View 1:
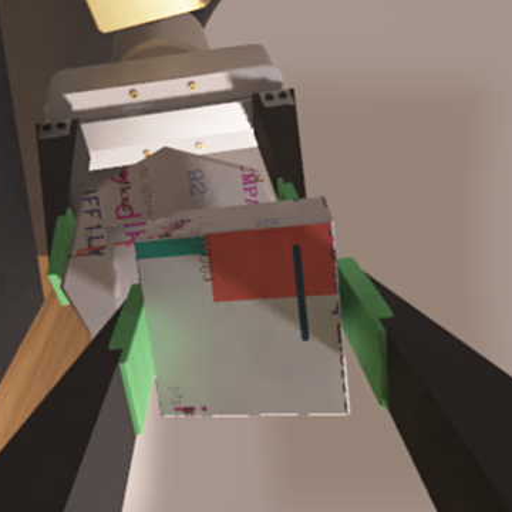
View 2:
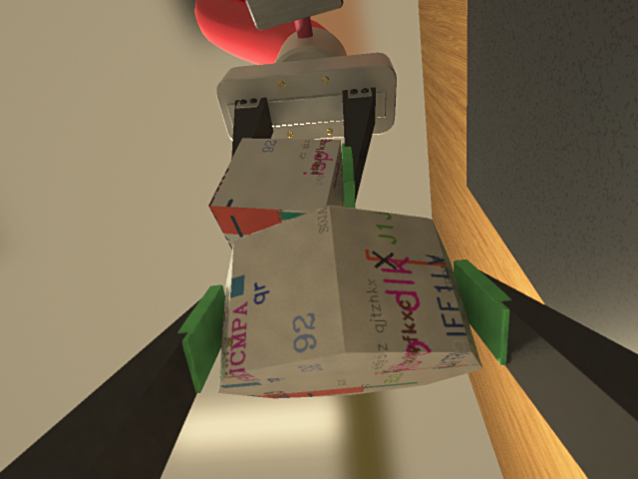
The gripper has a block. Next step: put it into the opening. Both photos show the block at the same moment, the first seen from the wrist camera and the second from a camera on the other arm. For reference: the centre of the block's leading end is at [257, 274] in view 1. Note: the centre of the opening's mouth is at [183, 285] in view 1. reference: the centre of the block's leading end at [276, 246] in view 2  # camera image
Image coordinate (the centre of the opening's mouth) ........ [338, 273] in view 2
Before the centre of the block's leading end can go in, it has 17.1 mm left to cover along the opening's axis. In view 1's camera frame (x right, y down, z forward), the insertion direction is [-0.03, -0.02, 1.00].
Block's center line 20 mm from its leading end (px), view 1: [251, 291]
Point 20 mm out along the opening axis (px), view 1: [181, 293]
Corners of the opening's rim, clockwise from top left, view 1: [104, 227], [240, 207], [260, 342], [125, 363]
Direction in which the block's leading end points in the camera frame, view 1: [0.18, -0.18, 0.97]
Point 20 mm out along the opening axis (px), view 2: [334, 237]
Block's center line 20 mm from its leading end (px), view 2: [286, 215]
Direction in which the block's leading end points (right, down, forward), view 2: [-0.17, 0.79, -0.59]
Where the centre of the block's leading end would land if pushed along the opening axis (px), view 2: [277, 278]
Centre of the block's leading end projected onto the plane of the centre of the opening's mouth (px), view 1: [252, 269]
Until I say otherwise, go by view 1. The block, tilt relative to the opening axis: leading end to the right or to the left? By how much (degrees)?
12 deg right
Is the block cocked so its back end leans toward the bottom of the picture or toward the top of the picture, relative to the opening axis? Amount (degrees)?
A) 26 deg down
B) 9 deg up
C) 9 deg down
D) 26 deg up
C
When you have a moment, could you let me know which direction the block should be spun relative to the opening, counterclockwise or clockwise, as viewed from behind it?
Counterclockwise
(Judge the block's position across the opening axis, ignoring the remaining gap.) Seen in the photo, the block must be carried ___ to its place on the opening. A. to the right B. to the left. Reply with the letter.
B
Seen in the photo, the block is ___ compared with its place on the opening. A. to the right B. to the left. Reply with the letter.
A
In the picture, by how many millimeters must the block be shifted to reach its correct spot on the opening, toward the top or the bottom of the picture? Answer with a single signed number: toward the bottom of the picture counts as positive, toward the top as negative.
+6 mm
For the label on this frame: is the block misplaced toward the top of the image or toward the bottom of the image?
Top
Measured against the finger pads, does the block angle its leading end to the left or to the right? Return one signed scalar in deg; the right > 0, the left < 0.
9
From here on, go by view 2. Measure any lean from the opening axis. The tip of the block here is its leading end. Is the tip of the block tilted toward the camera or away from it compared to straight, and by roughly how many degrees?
Toward the camera, 6°
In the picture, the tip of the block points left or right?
left
